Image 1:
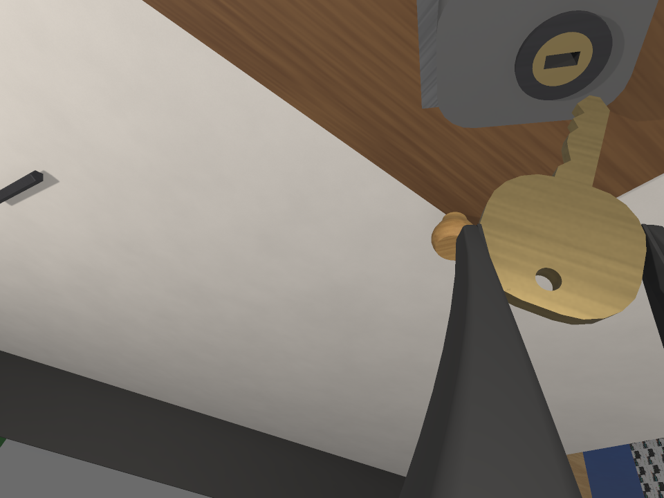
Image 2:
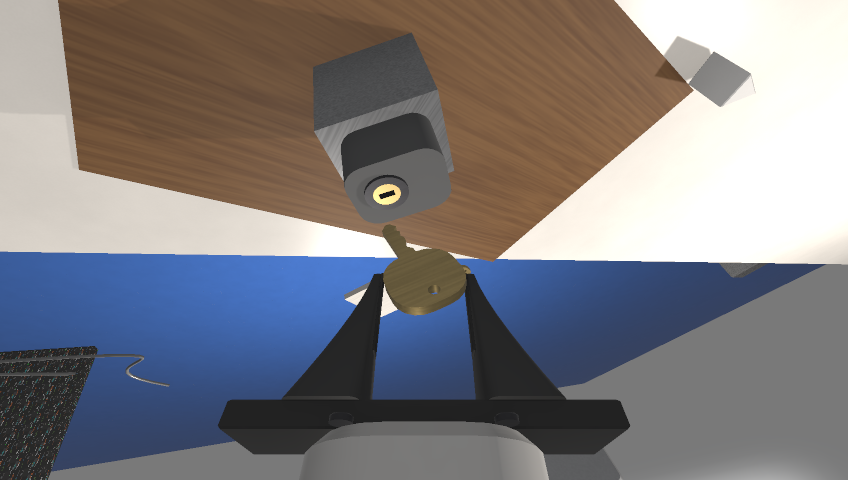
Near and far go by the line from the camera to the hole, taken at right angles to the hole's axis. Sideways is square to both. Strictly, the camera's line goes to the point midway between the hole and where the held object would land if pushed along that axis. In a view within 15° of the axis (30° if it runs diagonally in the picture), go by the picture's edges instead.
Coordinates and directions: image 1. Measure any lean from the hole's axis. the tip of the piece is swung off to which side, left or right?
right
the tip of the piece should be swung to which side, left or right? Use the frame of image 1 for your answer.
left
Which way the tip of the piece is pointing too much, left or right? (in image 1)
It points too much to the right.
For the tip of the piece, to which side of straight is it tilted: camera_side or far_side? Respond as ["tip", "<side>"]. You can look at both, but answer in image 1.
["tip", "camera_side"]
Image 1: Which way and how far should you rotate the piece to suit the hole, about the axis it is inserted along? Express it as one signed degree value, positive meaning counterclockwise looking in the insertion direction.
+12°
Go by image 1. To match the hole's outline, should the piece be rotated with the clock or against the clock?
against
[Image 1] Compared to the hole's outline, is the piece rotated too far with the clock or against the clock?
with
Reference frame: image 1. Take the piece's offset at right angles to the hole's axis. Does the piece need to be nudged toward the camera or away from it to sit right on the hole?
Toward it
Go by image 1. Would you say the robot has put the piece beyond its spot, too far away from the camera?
Yes
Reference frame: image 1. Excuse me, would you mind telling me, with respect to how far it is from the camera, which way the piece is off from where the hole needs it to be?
Too far from the camera
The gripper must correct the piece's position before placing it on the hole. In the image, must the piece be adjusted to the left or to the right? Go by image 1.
To the left
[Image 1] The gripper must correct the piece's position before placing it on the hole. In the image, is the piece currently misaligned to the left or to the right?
To the right
